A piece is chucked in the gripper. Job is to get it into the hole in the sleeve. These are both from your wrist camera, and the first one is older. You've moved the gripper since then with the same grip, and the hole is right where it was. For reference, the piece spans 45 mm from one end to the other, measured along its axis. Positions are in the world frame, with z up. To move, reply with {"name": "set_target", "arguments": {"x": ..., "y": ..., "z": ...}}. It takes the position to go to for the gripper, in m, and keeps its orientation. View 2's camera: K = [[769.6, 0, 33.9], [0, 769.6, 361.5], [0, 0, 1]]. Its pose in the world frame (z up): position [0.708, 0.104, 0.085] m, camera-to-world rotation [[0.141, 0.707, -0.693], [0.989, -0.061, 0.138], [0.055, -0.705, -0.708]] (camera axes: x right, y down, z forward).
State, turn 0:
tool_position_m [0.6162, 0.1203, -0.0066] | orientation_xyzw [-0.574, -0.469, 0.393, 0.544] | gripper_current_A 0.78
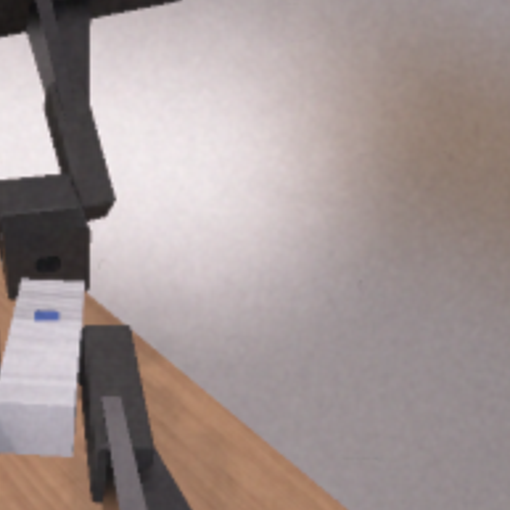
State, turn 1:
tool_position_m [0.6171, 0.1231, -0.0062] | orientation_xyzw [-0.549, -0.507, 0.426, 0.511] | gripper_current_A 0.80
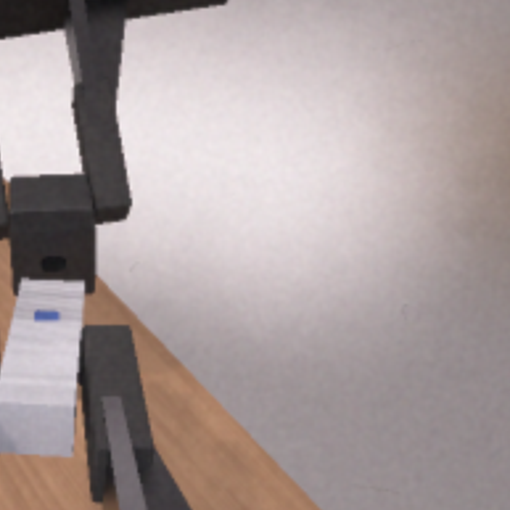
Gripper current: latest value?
0.80 A
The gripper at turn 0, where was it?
[0.6162, 0.1203, -0.0066]
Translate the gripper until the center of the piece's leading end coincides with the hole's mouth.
{"name": "set_target", "arguments": {"x": 0.6092, "y": 0.1241, "z": -0.0069}}
